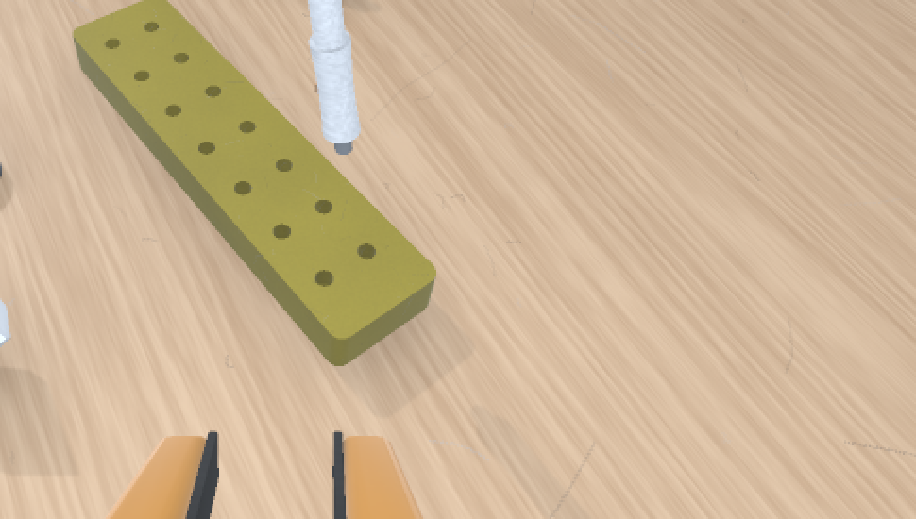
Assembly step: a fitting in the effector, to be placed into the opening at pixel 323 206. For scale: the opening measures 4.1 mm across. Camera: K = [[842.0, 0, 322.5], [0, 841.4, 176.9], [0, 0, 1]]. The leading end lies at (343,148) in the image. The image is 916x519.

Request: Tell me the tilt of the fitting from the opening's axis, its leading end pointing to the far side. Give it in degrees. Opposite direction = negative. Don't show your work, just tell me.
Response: -4
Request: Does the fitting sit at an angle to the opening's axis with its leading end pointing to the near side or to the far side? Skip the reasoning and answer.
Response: near side
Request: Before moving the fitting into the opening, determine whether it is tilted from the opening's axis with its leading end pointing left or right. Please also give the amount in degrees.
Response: 9 degrees right
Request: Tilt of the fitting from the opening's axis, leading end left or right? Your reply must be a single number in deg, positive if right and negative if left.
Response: 9
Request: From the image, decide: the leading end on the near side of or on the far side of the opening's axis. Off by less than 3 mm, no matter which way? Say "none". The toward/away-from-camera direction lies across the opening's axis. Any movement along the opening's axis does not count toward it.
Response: near side
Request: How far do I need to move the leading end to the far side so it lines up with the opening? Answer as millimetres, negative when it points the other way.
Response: 6.3
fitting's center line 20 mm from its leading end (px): (333,70)
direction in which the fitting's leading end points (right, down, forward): [0.11, 0.69, 0.71]
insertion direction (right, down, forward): [-0.04, 0.64, 0.77]
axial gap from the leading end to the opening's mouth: 27.5 mm
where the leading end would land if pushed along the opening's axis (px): (336,229)
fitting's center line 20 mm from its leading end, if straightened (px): (350,76)
